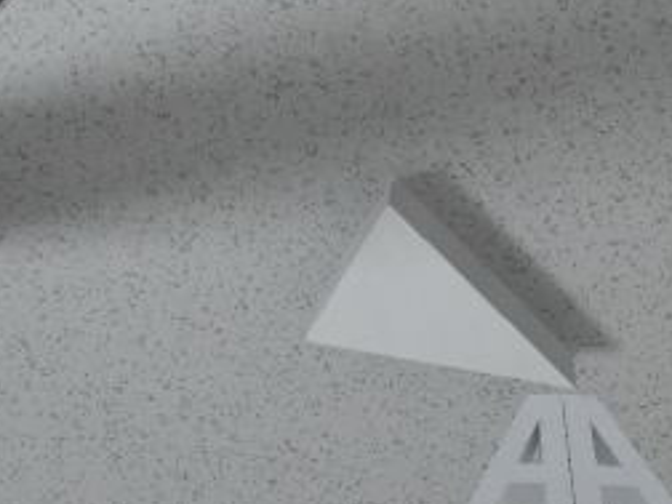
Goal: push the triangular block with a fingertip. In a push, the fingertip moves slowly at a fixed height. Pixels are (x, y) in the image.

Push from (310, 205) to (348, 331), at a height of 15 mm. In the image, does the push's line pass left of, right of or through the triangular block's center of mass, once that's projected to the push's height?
Left of it

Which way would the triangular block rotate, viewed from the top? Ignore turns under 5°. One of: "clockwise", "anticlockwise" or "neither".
anticlockwise
